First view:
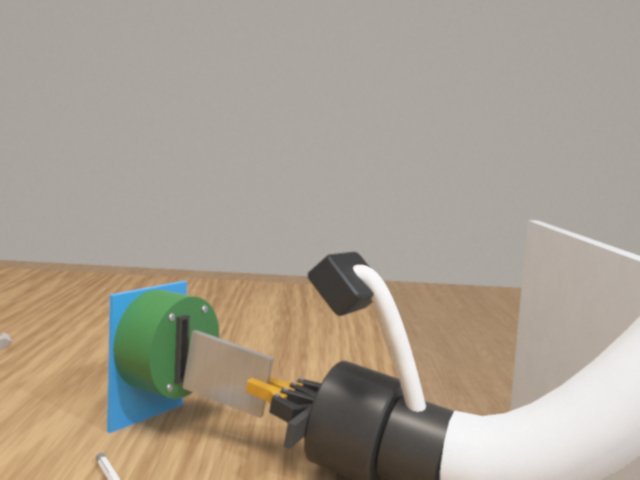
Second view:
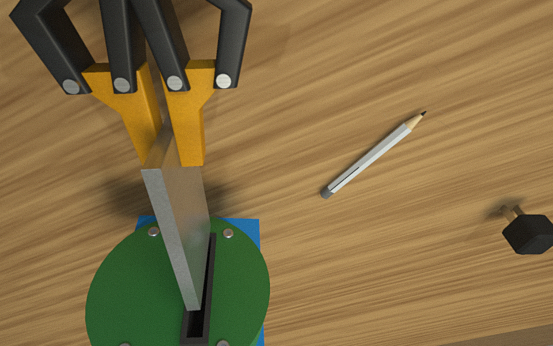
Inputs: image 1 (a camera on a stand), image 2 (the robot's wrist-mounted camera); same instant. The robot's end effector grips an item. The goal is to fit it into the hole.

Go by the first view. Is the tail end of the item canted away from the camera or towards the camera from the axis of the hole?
Away
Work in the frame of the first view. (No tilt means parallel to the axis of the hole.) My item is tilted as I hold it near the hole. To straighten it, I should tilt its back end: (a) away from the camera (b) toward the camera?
b
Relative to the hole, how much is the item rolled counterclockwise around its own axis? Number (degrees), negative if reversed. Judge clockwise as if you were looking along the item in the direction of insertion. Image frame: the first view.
0
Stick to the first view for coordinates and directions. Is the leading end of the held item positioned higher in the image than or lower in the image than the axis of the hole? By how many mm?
Lower, 7 mm
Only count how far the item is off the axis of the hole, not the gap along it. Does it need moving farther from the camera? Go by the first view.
No.
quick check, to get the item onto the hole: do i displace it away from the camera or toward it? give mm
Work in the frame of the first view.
toward the camera, 3 mm
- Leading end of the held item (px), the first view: (189, 359)
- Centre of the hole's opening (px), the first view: (183, 349)
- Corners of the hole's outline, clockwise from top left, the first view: (182, 320), (187, 318), (185, 378), (180, 380)
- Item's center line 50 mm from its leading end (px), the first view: (238, 377)
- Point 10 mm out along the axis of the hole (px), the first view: (192, 352)
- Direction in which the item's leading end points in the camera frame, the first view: [-0.90, -0.25, 0.37]
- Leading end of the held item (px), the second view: (200, 262)
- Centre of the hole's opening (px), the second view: (200, 280)
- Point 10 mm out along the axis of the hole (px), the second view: (200, 271)
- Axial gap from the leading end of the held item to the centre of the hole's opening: 6 mm
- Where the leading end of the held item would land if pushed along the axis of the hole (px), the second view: (200, 267)
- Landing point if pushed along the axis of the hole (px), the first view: (184, 357)
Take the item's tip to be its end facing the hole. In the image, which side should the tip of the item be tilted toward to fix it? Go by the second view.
Left
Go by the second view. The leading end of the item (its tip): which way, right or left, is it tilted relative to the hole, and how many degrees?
Right, 7°
